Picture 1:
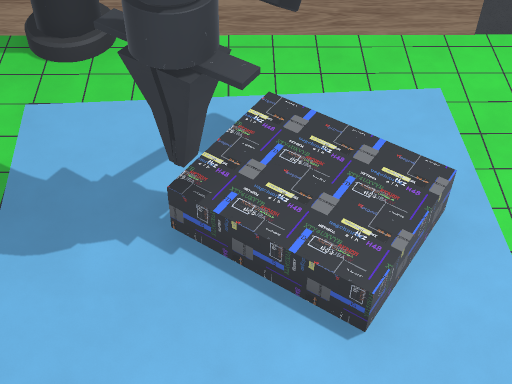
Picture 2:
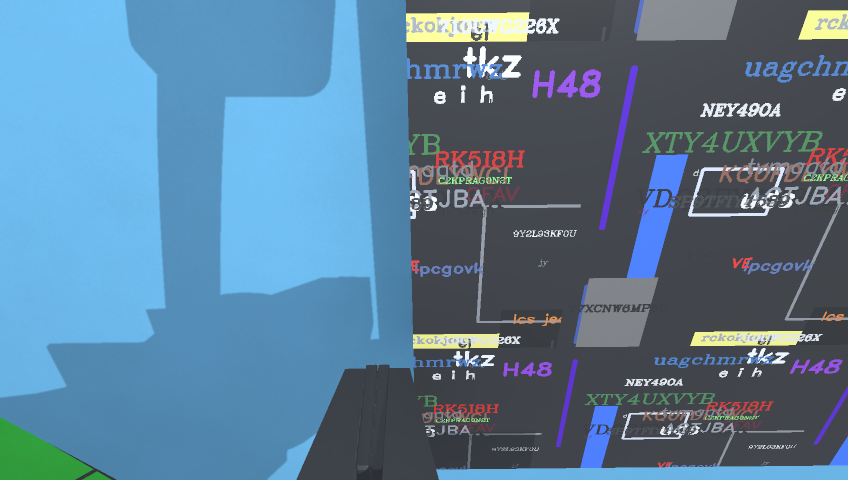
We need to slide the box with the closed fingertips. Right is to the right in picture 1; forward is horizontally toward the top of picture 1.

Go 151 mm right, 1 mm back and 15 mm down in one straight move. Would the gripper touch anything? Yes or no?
Yes
